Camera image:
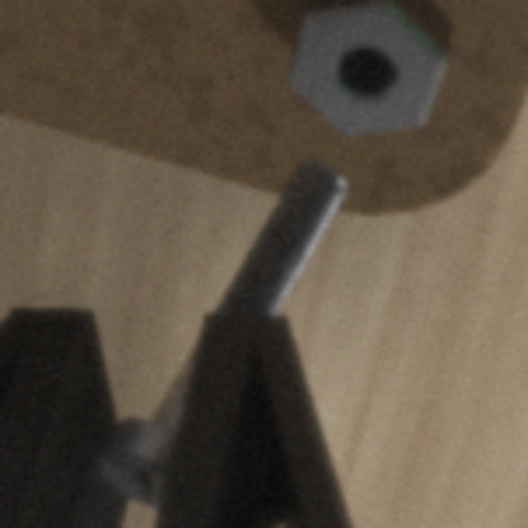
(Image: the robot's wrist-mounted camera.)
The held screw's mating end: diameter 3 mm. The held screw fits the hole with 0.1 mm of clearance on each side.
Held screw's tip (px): (322, 177)
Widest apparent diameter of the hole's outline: 58 px
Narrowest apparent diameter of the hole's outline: 48 px
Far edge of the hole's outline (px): (360, 98)
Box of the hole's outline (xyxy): [336, 50, 393, 99]
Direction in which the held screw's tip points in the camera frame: [0.40, -0.82, 0.42]
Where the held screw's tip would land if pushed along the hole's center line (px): (338, 99)
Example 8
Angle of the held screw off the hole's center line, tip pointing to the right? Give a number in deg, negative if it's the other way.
16
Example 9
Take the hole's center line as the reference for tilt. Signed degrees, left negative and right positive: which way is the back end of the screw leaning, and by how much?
-16°
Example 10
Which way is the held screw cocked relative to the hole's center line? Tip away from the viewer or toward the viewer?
Toward
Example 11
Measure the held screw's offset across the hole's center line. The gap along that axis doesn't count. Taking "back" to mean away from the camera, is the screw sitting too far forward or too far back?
too far back
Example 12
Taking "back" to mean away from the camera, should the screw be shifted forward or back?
forward
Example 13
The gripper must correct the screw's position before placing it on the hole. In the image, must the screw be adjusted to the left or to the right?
To the right
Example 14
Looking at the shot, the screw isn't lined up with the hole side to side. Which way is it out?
Left
